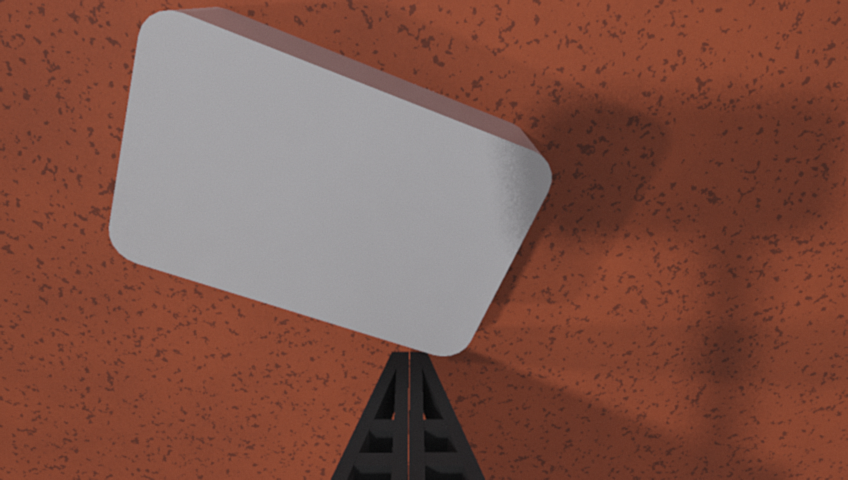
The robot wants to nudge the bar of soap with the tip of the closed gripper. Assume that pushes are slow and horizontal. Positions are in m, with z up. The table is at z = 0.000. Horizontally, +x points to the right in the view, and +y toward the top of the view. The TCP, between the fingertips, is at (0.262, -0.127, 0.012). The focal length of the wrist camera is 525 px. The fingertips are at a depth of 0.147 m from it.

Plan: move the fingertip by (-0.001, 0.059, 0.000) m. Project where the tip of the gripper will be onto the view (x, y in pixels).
(402, 166)

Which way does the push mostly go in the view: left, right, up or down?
up

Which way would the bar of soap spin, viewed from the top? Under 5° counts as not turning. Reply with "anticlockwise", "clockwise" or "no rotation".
anticlockwise

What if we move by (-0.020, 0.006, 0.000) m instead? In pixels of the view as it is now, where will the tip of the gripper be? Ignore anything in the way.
(336, 353)

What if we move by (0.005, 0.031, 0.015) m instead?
(430, 303)
